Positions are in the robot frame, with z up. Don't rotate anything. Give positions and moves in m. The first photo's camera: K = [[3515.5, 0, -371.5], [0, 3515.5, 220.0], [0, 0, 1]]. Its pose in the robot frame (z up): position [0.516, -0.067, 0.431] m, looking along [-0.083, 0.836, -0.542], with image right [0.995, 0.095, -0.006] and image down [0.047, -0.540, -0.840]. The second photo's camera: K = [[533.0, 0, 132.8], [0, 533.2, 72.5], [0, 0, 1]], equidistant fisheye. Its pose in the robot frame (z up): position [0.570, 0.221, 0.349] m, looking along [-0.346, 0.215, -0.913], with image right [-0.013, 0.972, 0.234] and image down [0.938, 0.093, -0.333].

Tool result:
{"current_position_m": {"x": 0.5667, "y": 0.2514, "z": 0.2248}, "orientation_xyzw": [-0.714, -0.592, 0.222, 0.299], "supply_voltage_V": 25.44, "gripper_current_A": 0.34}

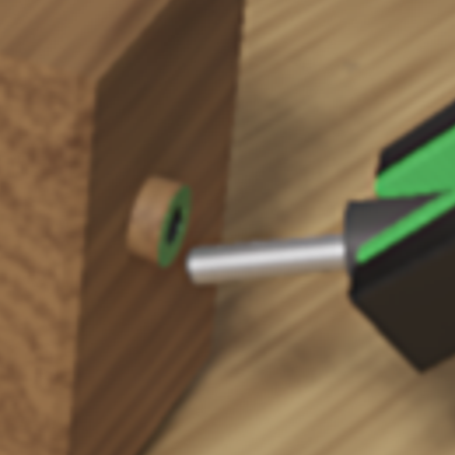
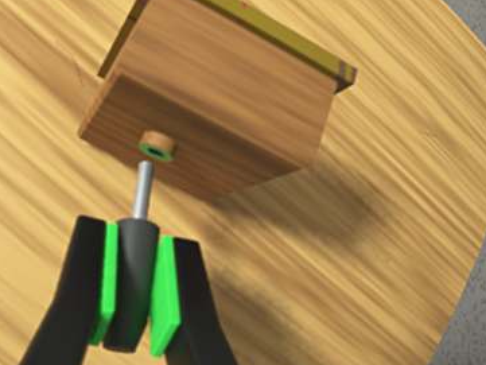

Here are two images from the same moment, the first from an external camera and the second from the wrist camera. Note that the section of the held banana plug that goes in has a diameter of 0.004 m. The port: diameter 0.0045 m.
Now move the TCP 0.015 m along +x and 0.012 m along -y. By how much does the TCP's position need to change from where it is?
{"x": 0.0150, "y": -0.0120, "z": 0.0000}
